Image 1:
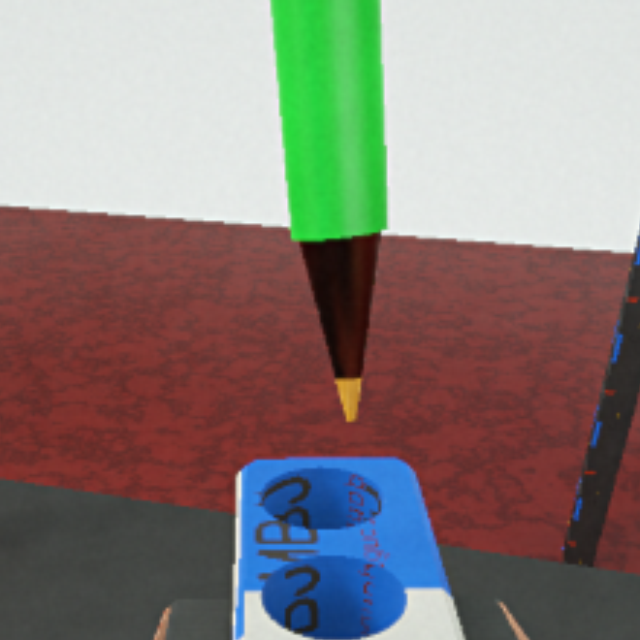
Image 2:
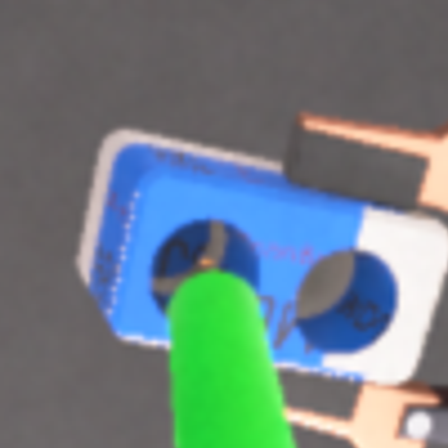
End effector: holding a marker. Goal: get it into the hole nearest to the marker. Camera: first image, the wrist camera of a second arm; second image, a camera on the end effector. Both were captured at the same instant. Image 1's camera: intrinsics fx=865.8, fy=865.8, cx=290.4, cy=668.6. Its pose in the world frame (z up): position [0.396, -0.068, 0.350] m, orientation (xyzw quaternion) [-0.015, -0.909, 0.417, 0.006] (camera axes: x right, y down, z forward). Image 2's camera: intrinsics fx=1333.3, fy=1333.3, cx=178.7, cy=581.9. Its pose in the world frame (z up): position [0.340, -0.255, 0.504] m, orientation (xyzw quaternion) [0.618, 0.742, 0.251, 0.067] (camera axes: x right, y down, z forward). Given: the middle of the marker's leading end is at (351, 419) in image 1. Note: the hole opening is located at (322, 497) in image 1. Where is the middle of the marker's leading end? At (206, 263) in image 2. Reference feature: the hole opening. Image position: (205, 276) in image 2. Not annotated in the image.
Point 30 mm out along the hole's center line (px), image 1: (328, 301)
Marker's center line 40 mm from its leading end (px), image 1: (332, 112)
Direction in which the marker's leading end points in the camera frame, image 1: [0.10, 0.85, 0.52]
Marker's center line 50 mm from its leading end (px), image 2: (223, 379)
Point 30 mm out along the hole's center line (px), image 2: (250, 325)
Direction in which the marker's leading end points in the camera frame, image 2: [-0.03, -0.51, 0.86]
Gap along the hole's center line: 11.2 mm
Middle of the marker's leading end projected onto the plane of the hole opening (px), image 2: (191, 247)
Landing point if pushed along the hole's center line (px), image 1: (348, 485)
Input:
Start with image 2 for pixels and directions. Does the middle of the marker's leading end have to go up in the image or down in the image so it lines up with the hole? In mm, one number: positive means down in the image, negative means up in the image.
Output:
+5.1
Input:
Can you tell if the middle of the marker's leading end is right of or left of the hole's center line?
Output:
Left
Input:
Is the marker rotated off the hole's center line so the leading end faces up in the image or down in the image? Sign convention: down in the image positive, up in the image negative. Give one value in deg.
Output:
-3.2
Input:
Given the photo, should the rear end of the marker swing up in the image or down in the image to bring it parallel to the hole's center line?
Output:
Up
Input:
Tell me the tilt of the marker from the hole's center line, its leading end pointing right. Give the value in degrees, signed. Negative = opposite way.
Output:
+10.5
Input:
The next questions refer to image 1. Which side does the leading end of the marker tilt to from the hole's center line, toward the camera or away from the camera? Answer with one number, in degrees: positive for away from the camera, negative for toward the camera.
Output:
-9.0
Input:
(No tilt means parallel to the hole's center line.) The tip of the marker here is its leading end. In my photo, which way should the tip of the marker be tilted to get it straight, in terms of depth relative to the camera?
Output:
Away from the camera
